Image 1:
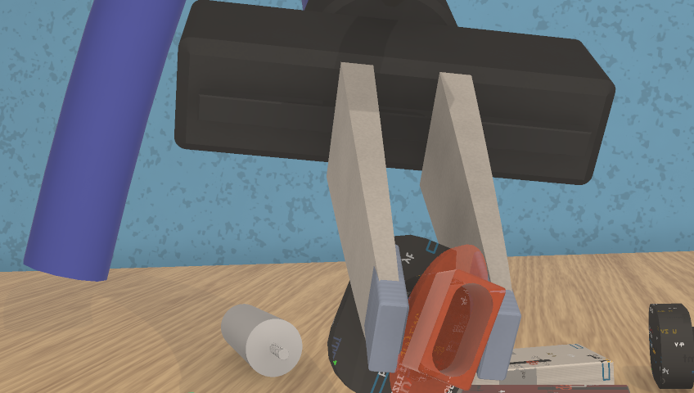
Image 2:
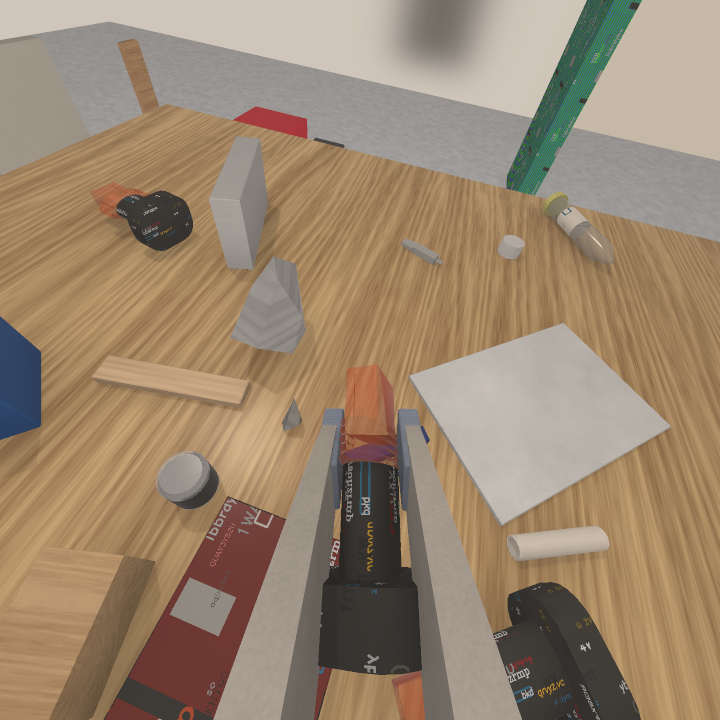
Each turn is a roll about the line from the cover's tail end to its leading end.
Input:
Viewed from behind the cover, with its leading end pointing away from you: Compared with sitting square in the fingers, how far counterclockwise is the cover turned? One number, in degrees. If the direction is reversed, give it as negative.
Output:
17
